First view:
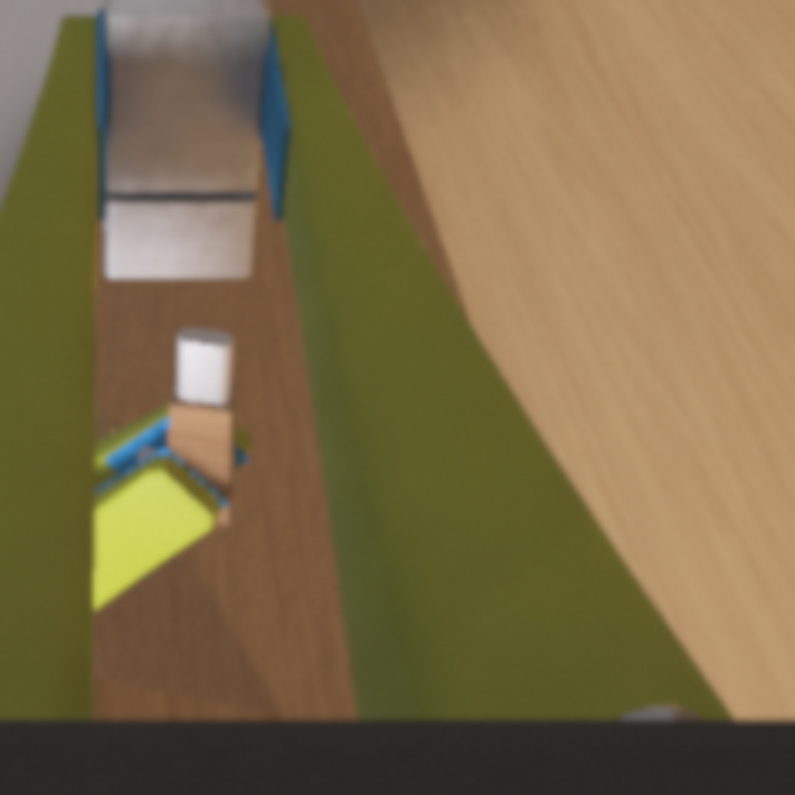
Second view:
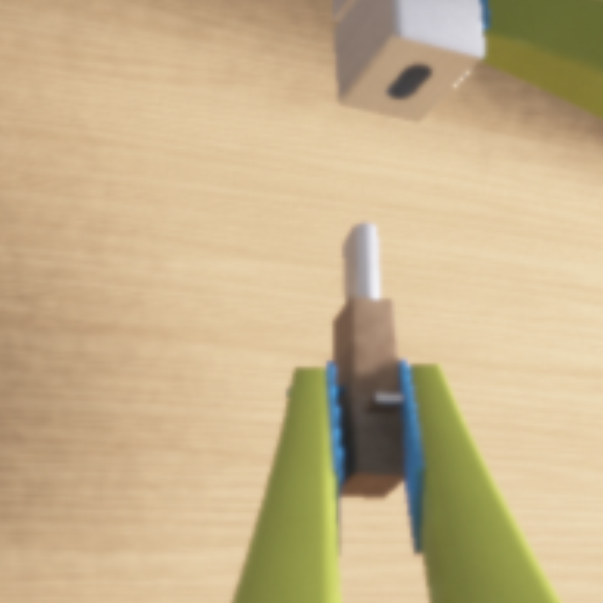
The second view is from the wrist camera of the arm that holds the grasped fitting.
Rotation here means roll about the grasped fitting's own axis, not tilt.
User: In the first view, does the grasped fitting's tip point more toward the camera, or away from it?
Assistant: Toward

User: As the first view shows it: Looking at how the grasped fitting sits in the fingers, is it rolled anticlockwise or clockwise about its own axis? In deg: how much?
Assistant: Anticlockwise, 14°

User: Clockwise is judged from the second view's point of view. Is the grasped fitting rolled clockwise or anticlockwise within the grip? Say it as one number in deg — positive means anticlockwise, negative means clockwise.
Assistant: -14

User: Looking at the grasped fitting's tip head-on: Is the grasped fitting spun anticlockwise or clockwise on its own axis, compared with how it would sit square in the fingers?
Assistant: Anticlockwise
